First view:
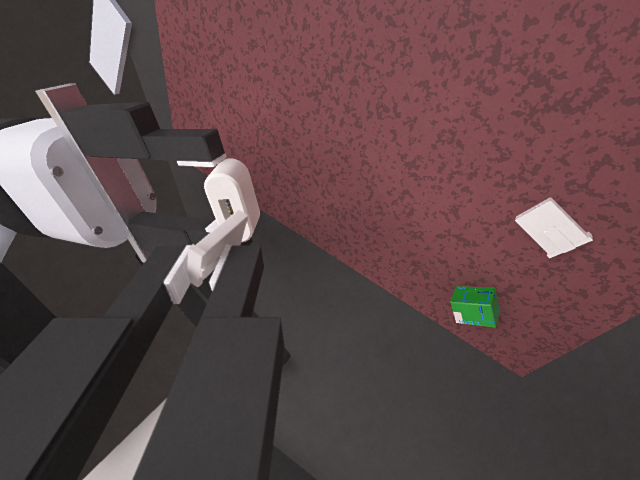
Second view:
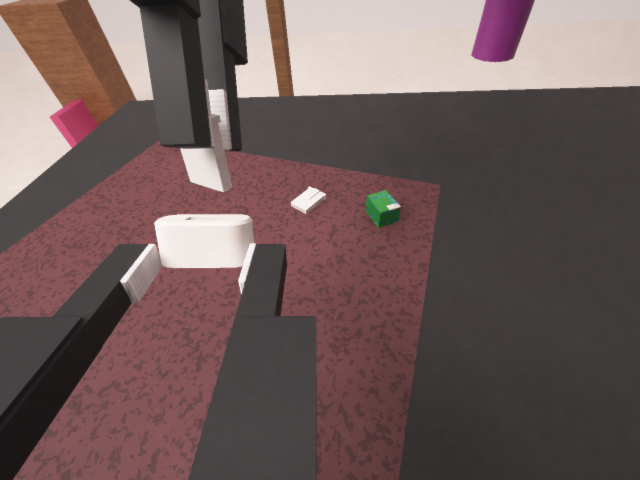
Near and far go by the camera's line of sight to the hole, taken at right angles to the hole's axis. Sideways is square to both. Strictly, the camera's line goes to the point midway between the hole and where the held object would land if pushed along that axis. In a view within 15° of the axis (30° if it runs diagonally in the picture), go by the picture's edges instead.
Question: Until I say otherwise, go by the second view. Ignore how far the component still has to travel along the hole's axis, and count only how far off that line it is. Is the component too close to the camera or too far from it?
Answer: Too far

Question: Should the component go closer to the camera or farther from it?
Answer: Closer

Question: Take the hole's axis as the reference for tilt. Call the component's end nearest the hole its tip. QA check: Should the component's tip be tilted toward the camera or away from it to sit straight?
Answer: The tip should be tilted 20° toward the camera.

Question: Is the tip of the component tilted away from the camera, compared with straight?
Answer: Yes

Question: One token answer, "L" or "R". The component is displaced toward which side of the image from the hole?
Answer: R

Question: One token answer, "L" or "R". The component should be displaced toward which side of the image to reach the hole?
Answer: L

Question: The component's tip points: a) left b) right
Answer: b

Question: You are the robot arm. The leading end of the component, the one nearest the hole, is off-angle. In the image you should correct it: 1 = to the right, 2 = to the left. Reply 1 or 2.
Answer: 2

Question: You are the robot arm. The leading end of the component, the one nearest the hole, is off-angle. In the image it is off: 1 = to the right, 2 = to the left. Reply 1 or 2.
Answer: 1

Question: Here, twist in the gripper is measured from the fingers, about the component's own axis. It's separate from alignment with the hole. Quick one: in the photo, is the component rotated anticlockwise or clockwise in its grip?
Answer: It's rotated clockwise in its grip.

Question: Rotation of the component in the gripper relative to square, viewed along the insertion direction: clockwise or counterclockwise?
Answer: Clockwise

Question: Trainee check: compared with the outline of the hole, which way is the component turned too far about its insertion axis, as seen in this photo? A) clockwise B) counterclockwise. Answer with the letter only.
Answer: A

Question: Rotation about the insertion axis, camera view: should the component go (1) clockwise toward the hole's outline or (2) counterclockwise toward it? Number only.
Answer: 2

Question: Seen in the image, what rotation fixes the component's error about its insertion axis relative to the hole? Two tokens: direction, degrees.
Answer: anticlockwise 30
